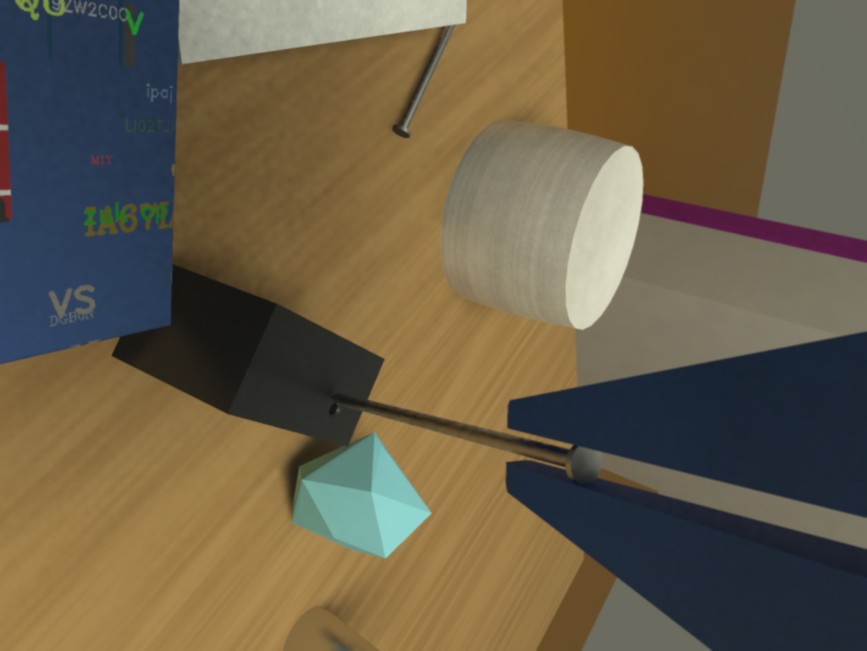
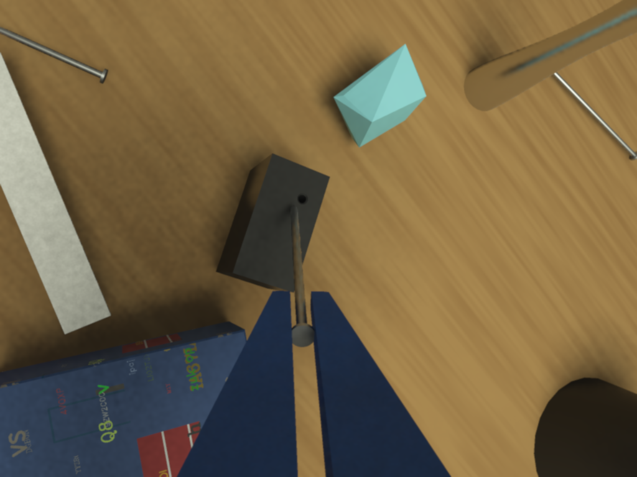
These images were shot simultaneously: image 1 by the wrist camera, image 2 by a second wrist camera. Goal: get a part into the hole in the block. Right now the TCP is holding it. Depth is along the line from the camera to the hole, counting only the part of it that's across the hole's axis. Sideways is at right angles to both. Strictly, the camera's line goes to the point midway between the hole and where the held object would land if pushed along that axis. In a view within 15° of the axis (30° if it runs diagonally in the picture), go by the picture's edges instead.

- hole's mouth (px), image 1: (334, 409)
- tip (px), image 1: (331, 396)
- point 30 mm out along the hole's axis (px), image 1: (444, 458)
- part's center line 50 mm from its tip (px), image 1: (455, 429)
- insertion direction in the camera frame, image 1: [-0.83, -0.29, 0.48]
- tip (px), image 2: (293, 205)
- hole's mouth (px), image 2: (302, 198)
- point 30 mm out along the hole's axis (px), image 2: (333, 187)
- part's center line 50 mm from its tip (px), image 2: (298, 270)
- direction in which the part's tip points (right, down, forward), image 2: [-0.07, -0.41, 0.91]
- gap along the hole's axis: 0.2 mm
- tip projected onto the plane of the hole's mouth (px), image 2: (293, 205)
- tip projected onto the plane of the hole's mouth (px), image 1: (331, 396)
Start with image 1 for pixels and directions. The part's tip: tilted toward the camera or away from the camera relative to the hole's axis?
away
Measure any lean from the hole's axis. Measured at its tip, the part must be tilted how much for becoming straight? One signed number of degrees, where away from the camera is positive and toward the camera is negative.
-31°
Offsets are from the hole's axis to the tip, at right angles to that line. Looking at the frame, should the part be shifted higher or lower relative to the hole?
Lower
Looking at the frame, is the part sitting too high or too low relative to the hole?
Too high
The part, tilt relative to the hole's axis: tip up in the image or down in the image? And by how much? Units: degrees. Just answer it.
down, 4 degrees
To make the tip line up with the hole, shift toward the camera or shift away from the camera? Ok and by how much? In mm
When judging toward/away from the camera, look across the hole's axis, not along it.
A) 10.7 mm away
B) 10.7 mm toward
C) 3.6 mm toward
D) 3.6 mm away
D
